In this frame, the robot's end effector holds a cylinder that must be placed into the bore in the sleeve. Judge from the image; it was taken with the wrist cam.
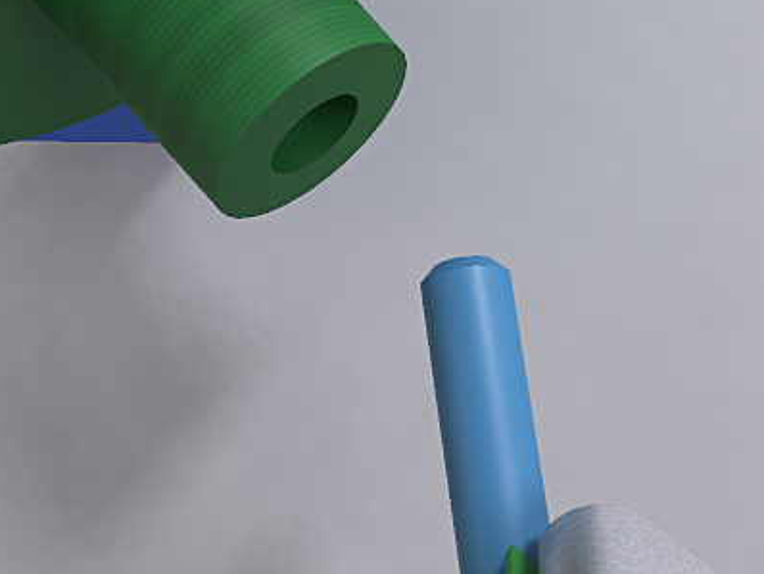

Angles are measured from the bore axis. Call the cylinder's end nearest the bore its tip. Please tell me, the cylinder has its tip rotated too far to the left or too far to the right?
Too far to the right.

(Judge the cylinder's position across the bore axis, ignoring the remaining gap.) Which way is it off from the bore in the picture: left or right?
Right

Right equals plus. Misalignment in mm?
2.3 mm

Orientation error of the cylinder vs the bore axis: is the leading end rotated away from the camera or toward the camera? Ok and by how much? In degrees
Away, 10 deg

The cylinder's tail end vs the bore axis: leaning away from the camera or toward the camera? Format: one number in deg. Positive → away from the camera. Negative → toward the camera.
-10
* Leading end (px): (463, 265)
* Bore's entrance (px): (315, 135)
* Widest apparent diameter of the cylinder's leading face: 61 px
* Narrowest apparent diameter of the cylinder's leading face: 16 px
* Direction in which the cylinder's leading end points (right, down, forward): [-0.15, -0.98, 0.15]
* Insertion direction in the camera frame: [-0.67, -0.74, 0.02]
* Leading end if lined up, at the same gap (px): (445, 281)
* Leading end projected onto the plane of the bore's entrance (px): (332, 119)
